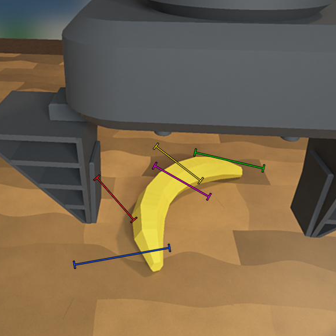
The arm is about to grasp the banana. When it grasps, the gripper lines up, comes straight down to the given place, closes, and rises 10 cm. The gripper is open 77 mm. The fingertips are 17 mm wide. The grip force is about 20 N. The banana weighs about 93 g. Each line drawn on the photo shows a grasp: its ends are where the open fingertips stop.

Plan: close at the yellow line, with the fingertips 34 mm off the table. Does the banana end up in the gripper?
No
